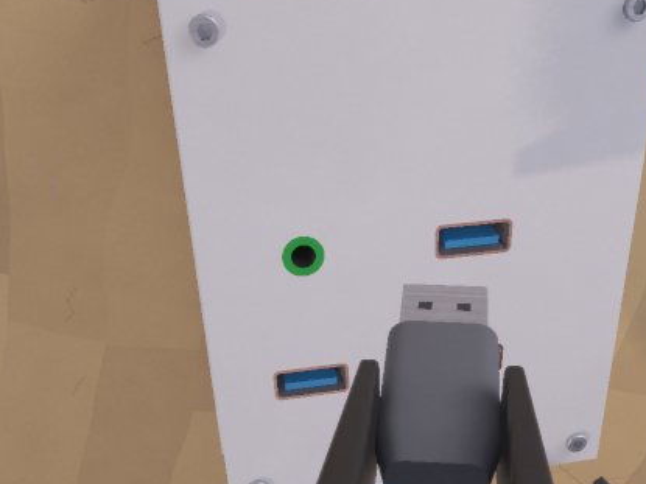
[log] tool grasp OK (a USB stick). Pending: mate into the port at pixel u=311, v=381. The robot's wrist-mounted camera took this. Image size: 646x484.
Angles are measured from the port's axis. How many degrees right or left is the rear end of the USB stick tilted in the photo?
18° left.
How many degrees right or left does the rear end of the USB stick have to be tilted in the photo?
18° right.
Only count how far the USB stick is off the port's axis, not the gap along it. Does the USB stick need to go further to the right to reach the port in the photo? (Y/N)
N
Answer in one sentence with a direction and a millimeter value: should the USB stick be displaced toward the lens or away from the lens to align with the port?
It should be displaced 21.1 mm away from the lens.
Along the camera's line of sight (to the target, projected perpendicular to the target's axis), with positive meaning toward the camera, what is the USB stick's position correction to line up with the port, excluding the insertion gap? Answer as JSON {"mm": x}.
{"mm": -21.1}
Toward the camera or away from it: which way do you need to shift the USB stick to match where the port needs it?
Away
